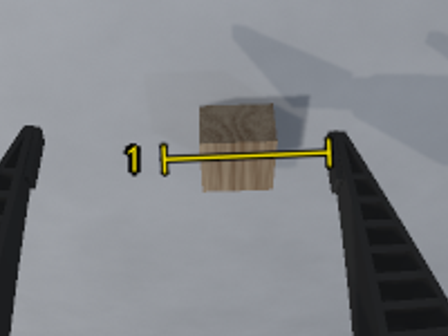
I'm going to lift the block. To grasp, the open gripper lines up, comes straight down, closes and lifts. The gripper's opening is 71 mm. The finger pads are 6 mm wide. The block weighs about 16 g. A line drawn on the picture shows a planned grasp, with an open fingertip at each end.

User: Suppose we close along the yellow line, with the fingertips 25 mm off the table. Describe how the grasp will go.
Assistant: The fingers miss it, and close on air.
